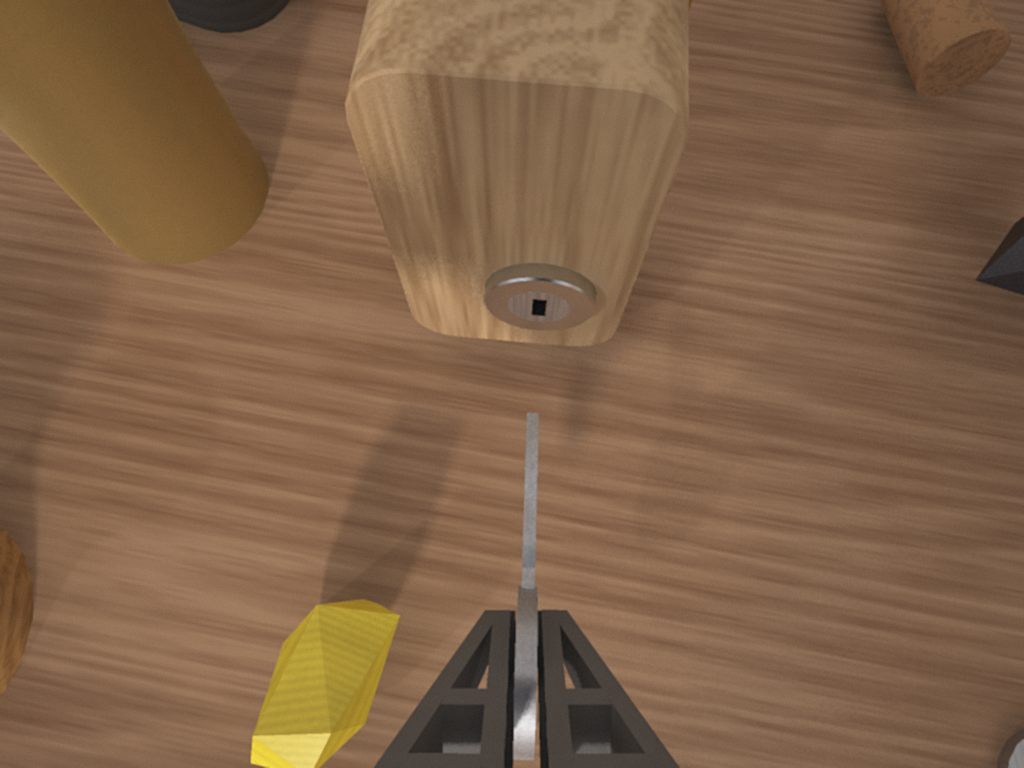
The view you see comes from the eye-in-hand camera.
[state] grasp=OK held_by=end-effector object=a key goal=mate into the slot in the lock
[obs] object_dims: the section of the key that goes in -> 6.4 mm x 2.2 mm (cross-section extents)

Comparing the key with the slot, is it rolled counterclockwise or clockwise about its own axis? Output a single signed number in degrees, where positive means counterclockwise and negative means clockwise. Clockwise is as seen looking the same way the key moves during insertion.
1
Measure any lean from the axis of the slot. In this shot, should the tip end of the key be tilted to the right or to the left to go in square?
It should be tilted to the right.
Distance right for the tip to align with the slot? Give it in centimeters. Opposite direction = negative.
-0.06
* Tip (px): (532, 414)
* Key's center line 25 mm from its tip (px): (529, 552)
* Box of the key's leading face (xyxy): [527, 412, 538, 415]
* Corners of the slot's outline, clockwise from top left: (532, 298), (547, 299), (545, 316), (531, 314)
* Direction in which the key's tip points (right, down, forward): [0.03, -0.94, 0.33]
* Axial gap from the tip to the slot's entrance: 2.21 cm
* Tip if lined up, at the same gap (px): (529, 414)
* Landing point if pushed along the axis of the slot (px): (541, 307)
